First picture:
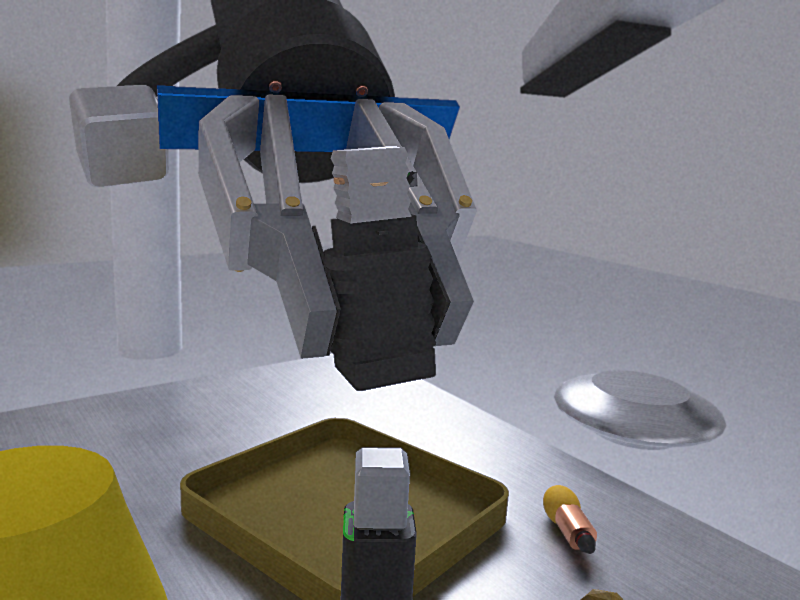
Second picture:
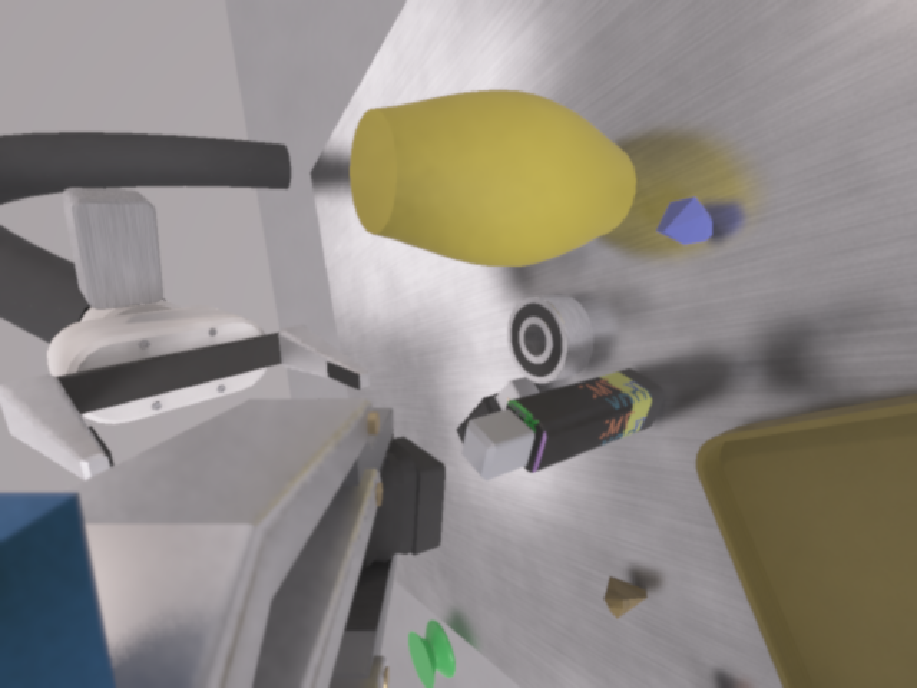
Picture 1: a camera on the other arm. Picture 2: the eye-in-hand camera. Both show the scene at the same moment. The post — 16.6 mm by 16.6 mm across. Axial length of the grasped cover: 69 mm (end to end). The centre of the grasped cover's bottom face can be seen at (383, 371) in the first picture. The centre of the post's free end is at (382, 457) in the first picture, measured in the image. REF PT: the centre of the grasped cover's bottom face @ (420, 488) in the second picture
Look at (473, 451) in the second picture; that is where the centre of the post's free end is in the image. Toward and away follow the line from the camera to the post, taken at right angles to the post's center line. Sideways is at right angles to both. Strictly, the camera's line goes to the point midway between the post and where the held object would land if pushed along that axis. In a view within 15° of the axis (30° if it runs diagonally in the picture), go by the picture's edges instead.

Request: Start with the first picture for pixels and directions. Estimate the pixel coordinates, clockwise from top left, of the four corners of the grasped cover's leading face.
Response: (333, 365), (407, 352), (438, 376), (356, 393)

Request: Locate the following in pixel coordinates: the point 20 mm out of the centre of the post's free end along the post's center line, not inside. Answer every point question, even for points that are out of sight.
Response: (385, 398)

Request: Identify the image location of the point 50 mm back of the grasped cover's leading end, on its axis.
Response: (372, 213)

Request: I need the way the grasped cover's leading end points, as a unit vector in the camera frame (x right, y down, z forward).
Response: [0.06, 0.97, 0.25]

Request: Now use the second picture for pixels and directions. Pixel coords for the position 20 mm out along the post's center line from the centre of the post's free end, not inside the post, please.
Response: (424, 467)

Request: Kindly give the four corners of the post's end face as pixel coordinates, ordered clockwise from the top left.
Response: (466, 426), (487, 448), (481, 476), (461, 453)

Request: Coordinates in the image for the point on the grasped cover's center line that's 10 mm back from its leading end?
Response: (391, 495)

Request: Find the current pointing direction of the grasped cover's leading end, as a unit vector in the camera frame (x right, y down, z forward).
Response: [0.81, -0.03, 0.58]

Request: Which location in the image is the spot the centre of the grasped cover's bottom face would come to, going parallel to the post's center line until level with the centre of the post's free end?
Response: (487, 464)

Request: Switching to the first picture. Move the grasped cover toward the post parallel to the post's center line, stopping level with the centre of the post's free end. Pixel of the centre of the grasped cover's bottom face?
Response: (380, 446)

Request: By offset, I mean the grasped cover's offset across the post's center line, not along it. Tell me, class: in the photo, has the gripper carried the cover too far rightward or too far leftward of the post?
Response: It has carried it too far leftward.

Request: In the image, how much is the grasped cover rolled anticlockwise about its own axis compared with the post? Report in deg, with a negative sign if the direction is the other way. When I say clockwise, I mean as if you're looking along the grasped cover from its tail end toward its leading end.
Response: 18

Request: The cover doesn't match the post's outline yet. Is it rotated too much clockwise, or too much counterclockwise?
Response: It's rotated too much counterclockwise.

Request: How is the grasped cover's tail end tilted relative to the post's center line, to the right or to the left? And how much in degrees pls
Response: left, 6°

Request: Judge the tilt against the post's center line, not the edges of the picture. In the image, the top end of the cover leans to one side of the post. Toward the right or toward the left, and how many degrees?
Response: Toward the left, 6°

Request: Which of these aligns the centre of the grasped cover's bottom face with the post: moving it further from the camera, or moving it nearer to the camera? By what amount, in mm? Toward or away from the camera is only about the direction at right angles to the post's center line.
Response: nearer, 8 mm

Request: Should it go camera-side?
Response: Yes.

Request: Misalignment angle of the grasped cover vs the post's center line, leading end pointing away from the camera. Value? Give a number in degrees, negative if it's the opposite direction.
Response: 1
